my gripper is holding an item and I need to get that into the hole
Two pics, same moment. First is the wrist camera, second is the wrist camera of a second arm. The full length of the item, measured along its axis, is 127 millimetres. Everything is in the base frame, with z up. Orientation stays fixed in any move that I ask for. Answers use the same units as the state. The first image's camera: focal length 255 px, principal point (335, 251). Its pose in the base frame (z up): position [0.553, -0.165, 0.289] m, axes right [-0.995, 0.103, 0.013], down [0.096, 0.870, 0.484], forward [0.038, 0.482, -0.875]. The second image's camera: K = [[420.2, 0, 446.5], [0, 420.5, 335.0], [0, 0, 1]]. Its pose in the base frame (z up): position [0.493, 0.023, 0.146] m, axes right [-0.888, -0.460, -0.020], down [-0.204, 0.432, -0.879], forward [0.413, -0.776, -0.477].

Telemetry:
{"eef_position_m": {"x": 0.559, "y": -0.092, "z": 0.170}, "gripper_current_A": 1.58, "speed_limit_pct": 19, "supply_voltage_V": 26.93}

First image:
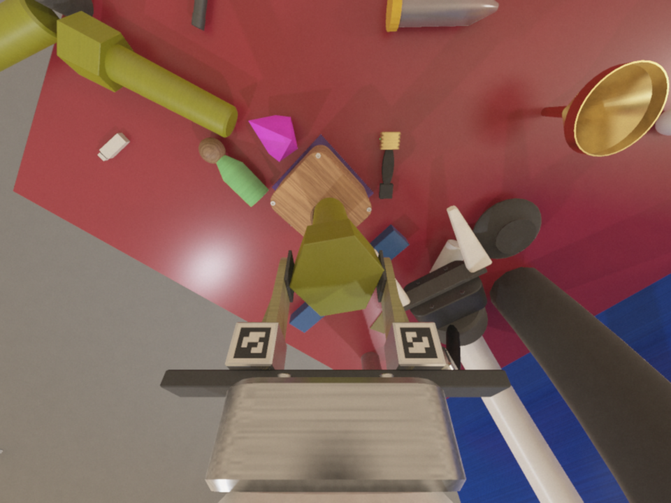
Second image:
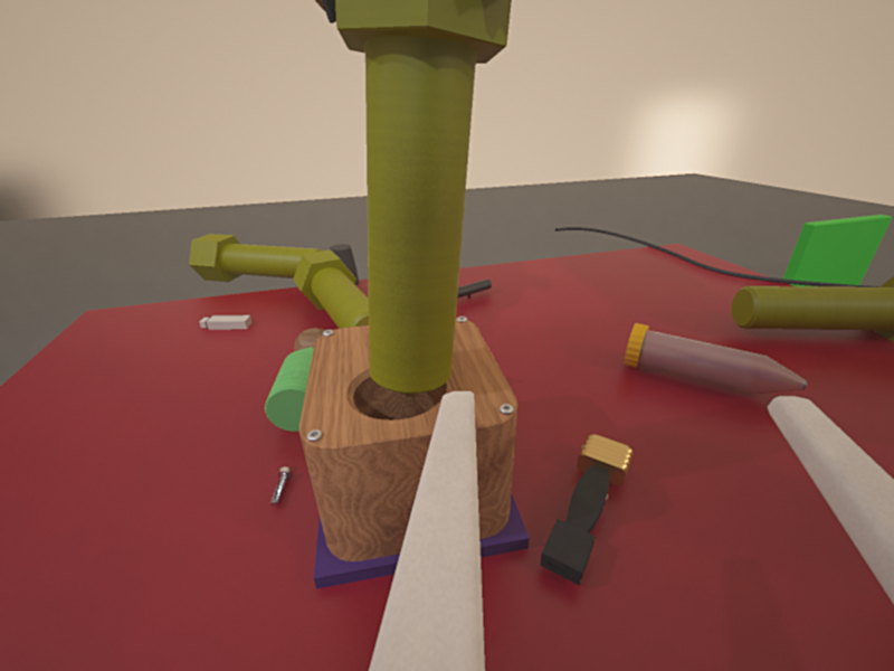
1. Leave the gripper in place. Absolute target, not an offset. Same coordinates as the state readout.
{"x": 0.559, "y": -0.092, "z": 0.170}

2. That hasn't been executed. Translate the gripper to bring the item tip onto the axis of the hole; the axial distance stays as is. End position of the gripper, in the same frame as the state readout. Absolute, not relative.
{"x": 0.561, "y": -0.086, "z": 0.170}
